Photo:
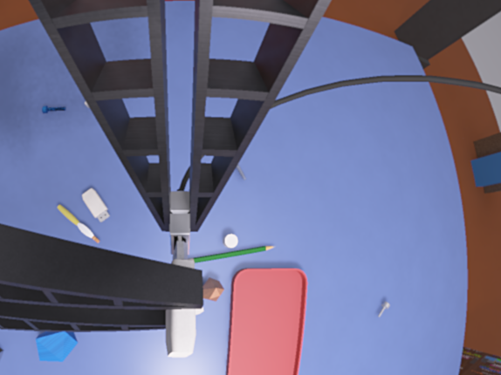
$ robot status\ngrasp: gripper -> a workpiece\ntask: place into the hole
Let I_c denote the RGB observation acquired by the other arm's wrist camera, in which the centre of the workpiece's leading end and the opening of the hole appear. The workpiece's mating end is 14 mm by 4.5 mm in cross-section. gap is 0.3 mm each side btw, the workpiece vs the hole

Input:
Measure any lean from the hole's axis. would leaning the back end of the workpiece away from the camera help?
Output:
no

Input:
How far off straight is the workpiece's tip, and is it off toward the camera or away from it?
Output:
1.8°, toward the camera

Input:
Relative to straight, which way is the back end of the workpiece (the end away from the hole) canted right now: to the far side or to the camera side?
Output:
Far side

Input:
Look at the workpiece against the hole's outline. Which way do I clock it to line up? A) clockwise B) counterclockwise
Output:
B

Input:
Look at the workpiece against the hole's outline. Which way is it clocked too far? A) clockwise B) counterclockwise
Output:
A
